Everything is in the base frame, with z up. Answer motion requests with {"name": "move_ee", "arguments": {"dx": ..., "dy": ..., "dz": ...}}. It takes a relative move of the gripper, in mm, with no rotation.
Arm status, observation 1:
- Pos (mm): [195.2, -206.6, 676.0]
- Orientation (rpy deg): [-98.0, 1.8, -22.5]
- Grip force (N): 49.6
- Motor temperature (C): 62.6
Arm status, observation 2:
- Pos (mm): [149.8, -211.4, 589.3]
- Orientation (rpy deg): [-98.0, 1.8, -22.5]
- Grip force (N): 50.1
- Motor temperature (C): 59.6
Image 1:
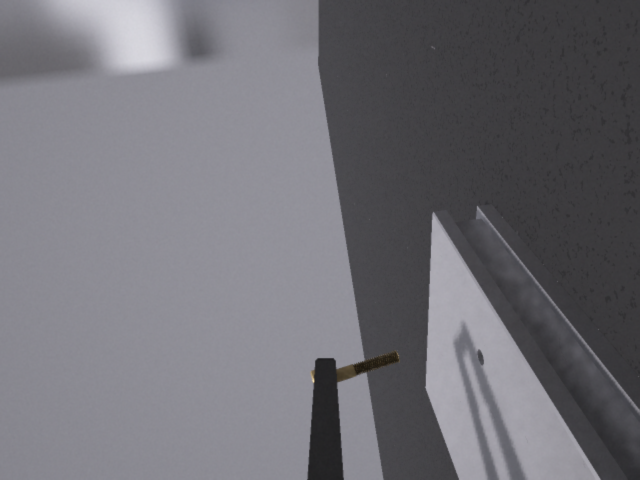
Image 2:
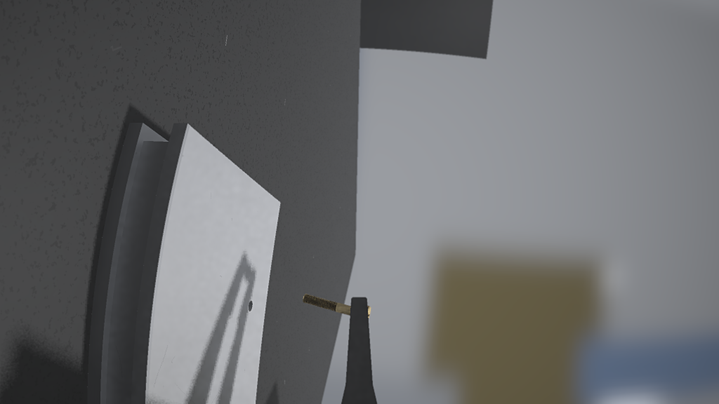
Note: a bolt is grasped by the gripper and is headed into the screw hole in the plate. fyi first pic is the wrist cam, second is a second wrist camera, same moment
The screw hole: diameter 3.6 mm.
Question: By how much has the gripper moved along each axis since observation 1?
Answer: [-45.4, -4.8, -86.7]
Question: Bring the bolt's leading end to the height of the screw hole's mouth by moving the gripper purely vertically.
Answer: {"name": "move_ee", "arguments": {"dx": 0.0, "dy": 0.0, "dz": -17.7}}
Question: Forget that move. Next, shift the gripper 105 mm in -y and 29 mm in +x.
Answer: {"name": "move_ee", "arguments": {"dx": 29.0, "dy": -105.0, "dz": 0.0}}
